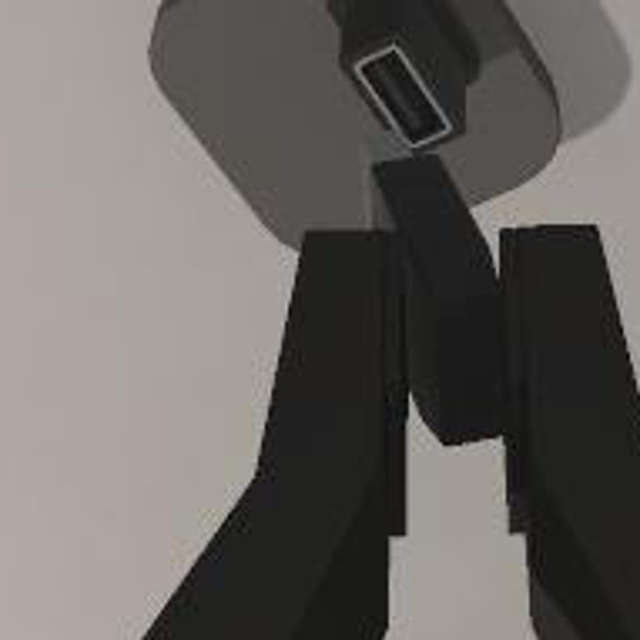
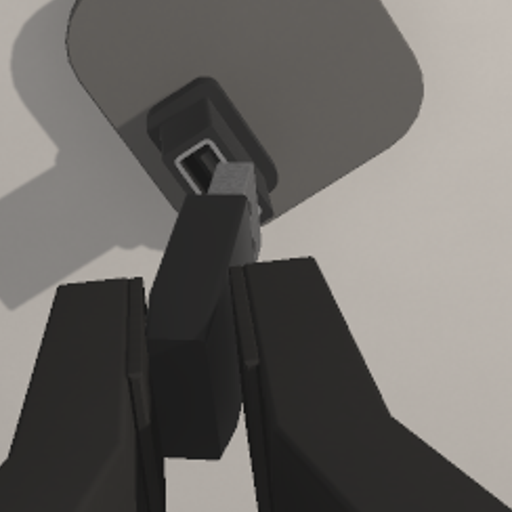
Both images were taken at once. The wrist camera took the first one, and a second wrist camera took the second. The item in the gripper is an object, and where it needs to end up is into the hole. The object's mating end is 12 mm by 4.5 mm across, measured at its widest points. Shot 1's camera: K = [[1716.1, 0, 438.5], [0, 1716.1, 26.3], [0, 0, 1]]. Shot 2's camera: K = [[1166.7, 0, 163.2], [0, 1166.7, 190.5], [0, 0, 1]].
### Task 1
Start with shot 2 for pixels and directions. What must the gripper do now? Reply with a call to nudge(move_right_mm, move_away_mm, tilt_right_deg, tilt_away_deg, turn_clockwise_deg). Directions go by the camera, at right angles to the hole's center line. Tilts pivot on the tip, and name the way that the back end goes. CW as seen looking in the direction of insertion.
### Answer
nudge(-2.4, 2.3, 14, -7, -28)
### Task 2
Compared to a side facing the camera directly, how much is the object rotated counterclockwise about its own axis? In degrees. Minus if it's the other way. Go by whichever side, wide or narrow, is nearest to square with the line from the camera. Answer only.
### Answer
19
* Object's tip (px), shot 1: (382, 180)
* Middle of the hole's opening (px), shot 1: (403, 97)
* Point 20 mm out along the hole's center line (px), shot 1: (401, 206)
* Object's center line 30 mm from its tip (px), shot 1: (452, 329)
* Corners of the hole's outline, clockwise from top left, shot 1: (357, 66), (394, 49), (447, 128), (411, 144)
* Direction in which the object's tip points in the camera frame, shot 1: [-0.24, -0.38, 0.89]
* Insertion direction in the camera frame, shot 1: [-0.01, -0.52, 0.85]
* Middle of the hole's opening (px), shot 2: (218, 187)
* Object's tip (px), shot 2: (240, 203)
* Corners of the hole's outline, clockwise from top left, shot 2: (178, 161), (207, 142), (257, 212), (228, 230)
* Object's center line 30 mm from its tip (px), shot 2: (195, 356)
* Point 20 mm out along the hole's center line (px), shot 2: (228, 249)
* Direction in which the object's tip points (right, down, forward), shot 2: [0.21, -0.52, 0.83]
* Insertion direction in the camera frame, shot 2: [-0.02, -0.37, 0.93]
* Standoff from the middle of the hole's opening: 12 mm
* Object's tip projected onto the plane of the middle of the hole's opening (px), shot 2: (232, 168)
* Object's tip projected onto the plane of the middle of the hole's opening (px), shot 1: (384, 115)
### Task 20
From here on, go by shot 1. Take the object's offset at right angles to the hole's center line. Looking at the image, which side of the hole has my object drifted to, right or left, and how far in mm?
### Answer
Left, 2 mm
